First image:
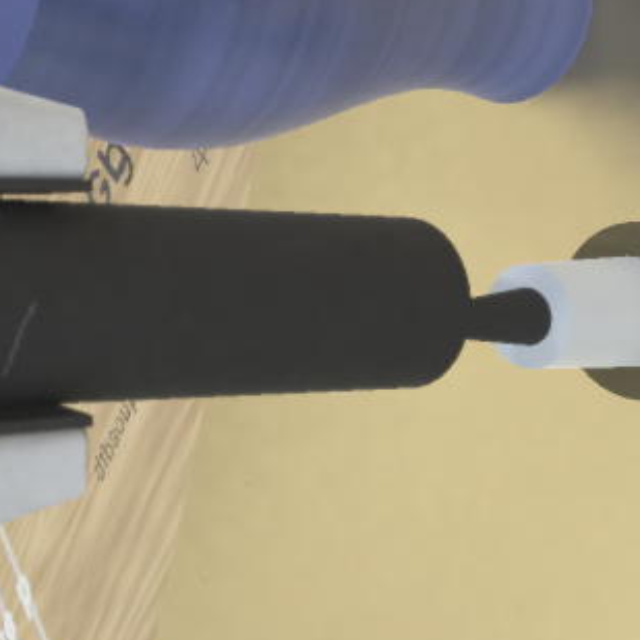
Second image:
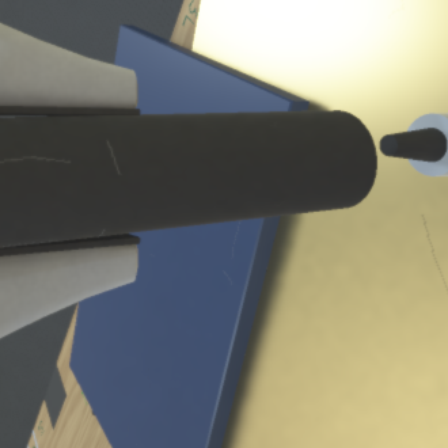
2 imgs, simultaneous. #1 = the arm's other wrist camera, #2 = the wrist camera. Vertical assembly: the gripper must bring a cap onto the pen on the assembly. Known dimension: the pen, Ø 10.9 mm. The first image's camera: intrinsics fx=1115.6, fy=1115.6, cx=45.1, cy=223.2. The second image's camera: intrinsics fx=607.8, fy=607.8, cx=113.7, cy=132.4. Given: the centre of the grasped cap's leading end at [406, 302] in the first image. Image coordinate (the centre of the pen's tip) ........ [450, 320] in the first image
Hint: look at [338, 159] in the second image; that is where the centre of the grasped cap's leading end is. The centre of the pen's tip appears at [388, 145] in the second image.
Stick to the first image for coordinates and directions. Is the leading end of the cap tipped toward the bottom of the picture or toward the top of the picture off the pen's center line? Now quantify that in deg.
down, 2°

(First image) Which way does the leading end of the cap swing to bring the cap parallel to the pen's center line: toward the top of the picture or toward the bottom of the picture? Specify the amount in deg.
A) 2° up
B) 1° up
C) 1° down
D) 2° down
A

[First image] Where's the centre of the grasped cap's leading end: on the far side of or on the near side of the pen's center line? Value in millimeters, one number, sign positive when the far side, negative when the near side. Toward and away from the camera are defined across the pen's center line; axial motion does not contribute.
-3

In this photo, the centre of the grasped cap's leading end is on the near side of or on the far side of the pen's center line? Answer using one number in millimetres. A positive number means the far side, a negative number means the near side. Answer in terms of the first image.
-3

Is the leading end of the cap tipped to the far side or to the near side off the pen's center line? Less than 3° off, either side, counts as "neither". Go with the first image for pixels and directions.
neither

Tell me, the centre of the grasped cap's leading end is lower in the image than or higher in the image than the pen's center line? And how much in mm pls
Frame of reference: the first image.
higher, 2 mm

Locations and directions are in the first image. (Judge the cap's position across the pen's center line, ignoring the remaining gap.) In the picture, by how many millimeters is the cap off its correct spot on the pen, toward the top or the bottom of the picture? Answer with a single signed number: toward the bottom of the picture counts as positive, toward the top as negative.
-2 mm
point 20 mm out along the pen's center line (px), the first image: [269, 329]
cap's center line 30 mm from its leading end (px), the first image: [97, 302]
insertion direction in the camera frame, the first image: [0.90, 0.00, 0.44]
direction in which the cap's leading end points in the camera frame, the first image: [0.89, 0.03, 0.45]
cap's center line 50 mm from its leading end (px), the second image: [5, 181]
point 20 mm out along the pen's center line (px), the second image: [283, 146]
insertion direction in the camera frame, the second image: [0.90, 0.00, 0.44]
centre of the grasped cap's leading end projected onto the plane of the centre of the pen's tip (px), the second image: [375, 158]
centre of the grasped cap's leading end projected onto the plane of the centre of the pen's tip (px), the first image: [471, 299]
